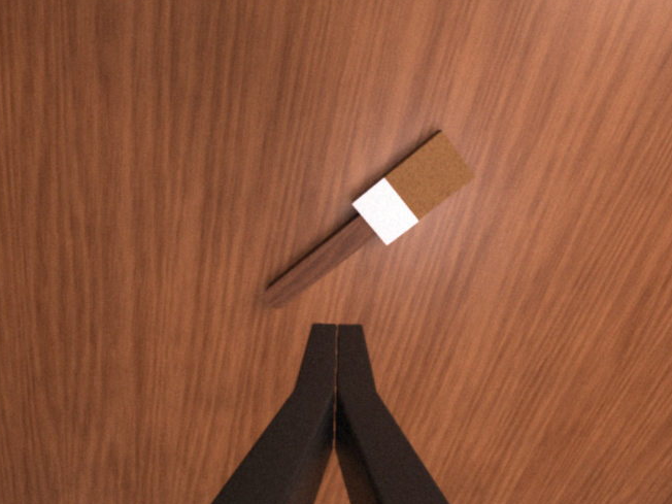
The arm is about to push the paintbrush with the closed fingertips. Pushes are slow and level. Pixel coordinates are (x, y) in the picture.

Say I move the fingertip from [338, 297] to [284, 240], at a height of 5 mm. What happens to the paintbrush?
It slides, and turns clockwise by about 30° (seen from above).
